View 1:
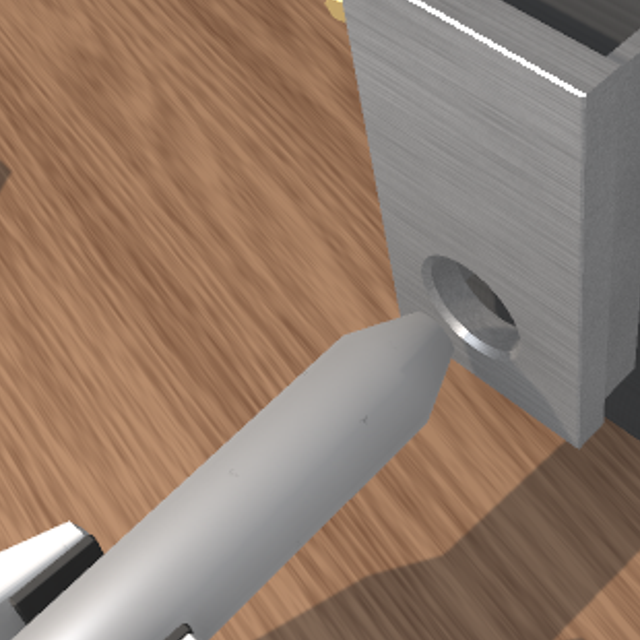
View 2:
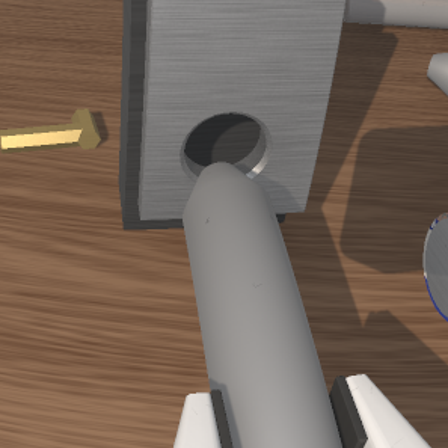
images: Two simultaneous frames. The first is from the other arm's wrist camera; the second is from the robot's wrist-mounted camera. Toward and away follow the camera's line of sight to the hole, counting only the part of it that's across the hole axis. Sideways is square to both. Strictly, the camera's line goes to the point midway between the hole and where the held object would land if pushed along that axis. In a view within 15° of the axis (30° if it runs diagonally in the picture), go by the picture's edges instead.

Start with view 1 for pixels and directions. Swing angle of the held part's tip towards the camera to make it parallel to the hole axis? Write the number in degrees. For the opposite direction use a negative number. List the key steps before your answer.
If it were straight, the held part would be seen about 68° from end-on
It's seen about 71° from end-on
Its tail end leans 71 - 68 = 3° away from the camera, so its tip points towards the camera
Answer: -3

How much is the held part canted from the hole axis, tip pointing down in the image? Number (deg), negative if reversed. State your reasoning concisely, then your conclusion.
Tip at (433, 332)
50 mm back along its center line: (229, 527)
If it were straight, that would be at (226, 521)
The difference has a component of 7.2 px down in the image
At about 6.0 px/mm, that's 7.2 / 6.0 = 1.2 mm
Its tail end leans asin(1.2 / 50) = 1° that way, so its tip points up in the image
Answer: -1

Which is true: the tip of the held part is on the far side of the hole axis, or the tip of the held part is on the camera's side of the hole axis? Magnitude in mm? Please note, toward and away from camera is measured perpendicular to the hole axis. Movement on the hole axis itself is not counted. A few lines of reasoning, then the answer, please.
View 1: tip at (433, 332), hole at (470, 309)
View 2: tip at (218, 177), hole at (226, 151)
Let g be the gap along the axis, d the offset away from view 1's camera, and s the offset downward in view 1
s ≈ -1.3 mm
In view 1 it looks 7.9 mm out along the axis: 0.91 g + 0.41 d = 7.9
In view 2 it looks -4.0 mm across the axis (right is positive): -0.77 d + 0.64 s = -4.0
Solving: g = 6.8 mm, d = 4.1 mm
Answer: far side, 4.1 mm
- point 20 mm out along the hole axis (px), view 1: (393, 378)
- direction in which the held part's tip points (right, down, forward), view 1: [0.65, -0.65, 0.39]
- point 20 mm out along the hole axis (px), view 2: (242, 201)
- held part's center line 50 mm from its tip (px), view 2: (256, 338)
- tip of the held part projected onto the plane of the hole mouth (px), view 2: (213, 161)
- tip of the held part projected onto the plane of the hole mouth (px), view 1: (458, 310)

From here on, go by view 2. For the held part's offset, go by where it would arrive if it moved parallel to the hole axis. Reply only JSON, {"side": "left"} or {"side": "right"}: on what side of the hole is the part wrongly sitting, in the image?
{"side": "left"}

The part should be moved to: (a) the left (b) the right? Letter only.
b
